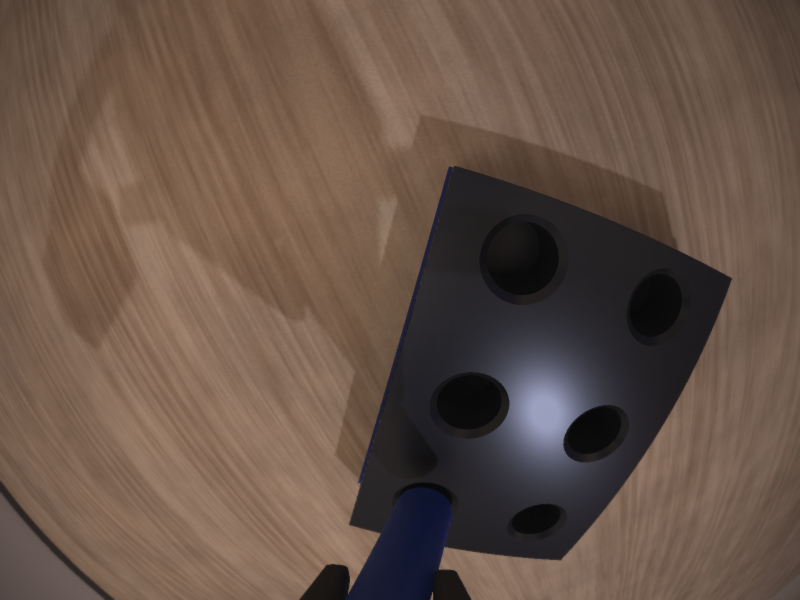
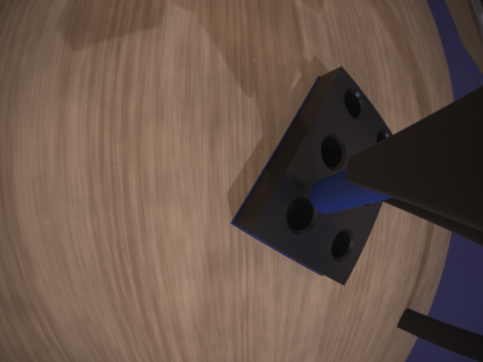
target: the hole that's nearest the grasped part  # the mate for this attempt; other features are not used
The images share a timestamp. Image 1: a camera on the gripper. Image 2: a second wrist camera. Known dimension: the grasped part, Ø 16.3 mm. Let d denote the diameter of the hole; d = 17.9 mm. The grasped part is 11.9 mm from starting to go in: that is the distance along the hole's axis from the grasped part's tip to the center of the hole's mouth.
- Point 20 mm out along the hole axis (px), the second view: [329, 221]
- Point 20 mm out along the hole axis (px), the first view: [420, 552]
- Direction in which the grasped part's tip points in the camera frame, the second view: [-0.31, 0.25, 0.92]
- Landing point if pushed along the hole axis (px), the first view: [426, 482]
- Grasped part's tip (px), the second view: [323, 197]
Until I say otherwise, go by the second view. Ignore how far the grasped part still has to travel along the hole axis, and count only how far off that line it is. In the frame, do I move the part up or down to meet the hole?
down
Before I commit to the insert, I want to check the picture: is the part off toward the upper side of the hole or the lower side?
It's off toward the upper side in the picture.
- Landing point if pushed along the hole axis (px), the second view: [308, 195]
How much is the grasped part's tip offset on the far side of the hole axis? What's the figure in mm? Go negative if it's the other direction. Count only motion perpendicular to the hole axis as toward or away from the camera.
1
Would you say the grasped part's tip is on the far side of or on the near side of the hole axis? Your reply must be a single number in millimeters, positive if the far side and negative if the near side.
1
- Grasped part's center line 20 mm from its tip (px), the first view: [407, 554]
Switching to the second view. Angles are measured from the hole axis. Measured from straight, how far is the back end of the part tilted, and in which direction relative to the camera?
7°, toward the camera
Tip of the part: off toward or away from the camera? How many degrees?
Away, 7°
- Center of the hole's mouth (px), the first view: [425, 504]
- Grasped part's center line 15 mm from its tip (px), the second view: [344, 190]
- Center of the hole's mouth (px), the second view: [303, 214]
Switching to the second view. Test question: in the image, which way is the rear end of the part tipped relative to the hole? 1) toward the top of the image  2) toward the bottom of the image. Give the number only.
1
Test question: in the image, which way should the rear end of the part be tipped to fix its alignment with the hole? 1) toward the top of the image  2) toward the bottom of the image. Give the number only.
2
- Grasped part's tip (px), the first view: [423, 510]
